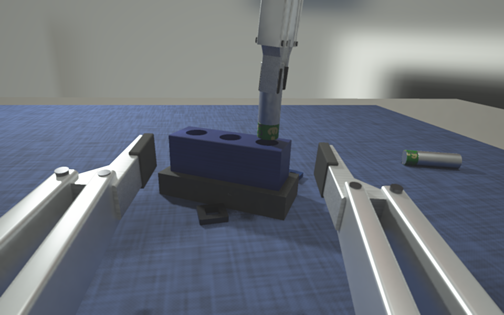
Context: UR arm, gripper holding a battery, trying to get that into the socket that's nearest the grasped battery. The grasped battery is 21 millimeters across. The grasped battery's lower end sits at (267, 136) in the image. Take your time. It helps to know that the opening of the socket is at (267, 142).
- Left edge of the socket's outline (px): (255, 141)
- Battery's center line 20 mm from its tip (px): (269, 116)
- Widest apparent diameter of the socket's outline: 23 px
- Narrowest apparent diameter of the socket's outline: 7 px
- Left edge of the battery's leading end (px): (257, 136)
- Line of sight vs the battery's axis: 72 degrees
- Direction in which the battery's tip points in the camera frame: [-0.05, 0.92, 0.38]
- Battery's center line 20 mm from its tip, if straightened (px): (268, 116)
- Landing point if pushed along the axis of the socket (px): (267, 140)
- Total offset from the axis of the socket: 5.4 mm
